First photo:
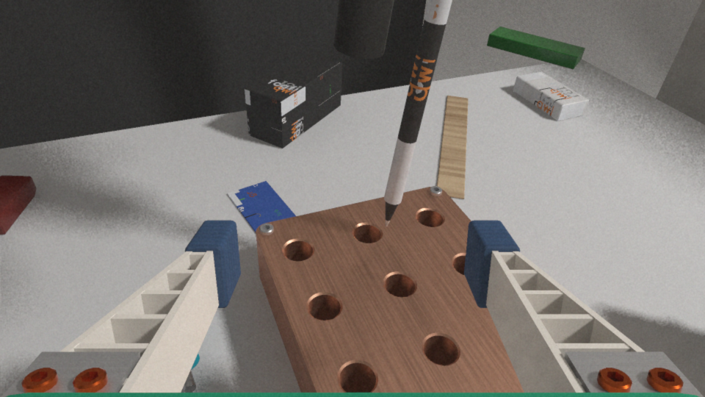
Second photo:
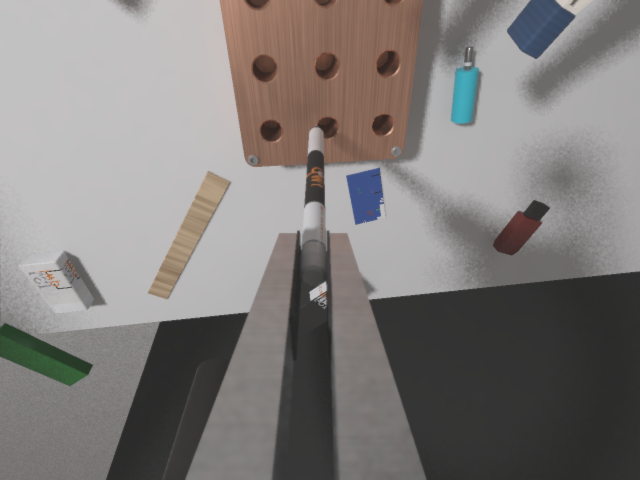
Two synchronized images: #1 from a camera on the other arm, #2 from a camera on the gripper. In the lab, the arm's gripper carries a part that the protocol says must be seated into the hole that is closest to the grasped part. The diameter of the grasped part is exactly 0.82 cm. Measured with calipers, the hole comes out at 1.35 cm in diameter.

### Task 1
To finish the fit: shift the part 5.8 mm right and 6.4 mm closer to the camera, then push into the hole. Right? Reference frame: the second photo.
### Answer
Not yet. That move goes the wrong way. Swing the part's rear end 5° right, pivoting on its leading end. Move the part 5.8 mm right and 6.4 mm farther from the camera. Then guide it straight in.
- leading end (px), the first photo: [386, 225]
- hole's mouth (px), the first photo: [367, 232]
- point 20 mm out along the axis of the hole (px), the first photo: [370, 200]
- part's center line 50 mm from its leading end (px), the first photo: [408, 134]
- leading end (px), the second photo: [316, 125]
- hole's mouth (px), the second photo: [327, 128]
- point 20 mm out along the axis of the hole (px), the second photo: [331, 140]
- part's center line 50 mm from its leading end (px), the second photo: [315, 159]
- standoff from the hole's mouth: 6.2 mm
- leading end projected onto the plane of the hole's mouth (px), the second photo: [315, 121]
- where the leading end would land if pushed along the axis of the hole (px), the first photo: [385, 235]
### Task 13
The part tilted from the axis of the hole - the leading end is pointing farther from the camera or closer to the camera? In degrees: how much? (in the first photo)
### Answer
closer, 3°
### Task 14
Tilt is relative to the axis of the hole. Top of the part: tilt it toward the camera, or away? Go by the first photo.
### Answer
Toward
